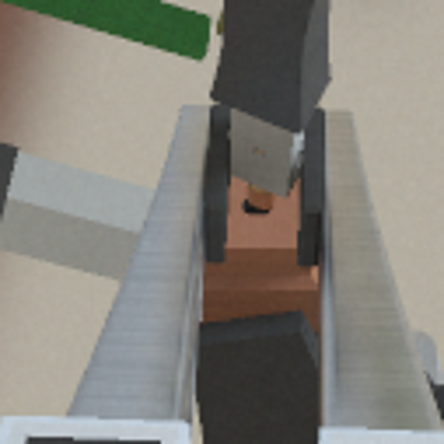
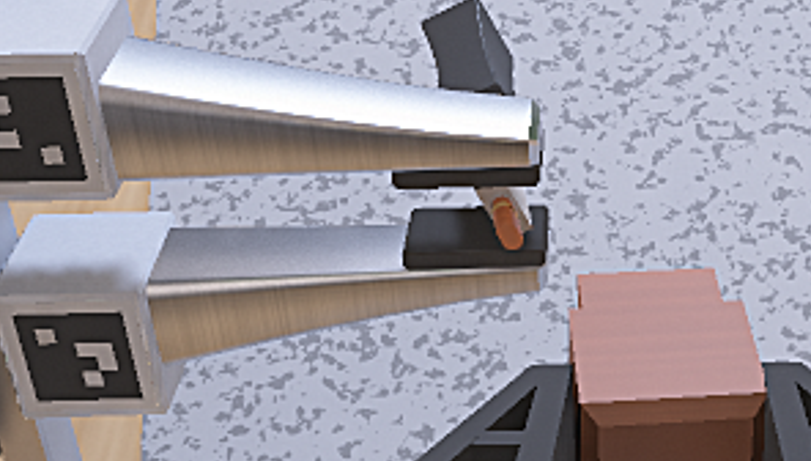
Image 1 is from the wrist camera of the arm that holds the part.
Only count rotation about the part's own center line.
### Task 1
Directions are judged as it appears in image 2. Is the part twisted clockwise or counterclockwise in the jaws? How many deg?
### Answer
counterclockwise, 23°

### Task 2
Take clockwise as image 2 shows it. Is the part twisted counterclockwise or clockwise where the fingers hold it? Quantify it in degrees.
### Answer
counterclockwise, 23°

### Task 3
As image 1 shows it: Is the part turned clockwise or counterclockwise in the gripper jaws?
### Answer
clockwise
